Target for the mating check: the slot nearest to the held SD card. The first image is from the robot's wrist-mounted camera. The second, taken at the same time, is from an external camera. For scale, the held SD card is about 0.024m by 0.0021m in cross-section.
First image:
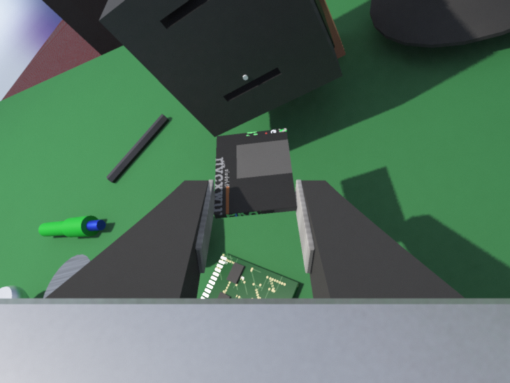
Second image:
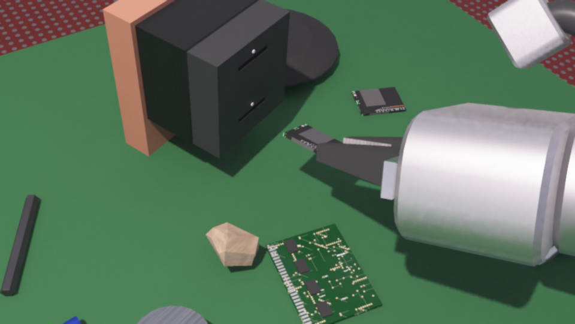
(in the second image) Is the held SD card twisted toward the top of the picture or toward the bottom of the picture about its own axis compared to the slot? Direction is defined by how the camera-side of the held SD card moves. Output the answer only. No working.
up
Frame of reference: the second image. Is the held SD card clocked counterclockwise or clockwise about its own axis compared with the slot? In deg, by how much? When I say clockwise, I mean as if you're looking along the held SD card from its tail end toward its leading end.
23.8° clockwise
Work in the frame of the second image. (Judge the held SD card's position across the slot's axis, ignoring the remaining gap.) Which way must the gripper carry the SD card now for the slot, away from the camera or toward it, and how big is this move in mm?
Away from the camera, 1.4 mm.
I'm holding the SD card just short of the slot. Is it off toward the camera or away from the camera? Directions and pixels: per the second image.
It's off toward the camera.
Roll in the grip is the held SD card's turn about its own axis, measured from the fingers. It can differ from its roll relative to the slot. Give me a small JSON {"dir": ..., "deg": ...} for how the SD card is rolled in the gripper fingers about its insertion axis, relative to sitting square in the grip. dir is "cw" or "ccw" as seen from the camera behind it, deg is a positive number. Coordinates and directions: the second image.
{"dir": "ccw", "deg": 6.8}
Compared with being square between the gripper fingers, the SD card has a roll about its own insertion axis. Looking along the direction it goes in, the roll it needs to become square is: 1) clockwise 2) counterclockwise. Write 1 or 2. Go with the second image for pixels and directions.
1
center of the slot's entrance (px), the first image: (251, 85)
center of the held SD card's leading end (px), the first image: (251, 133)
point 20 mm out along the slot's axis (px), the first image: (253, 119)
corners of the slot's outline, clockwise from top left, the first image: (222, 96), (277, 67), (281, 73), (227, 101)
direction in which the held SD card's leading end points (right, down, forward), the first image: [-0.04, -0.81, 0.58]
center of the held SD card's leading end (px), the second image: (294, 129)
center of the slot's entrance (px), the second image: (252, 110)
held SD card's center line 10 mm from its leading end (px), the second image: (309, 137)
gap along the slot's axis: 28.8 mm
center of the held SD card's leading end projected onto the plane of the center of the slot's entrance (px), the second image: (252, 107)
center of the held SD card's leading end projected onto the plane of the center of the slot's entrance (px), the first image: (249, 81)
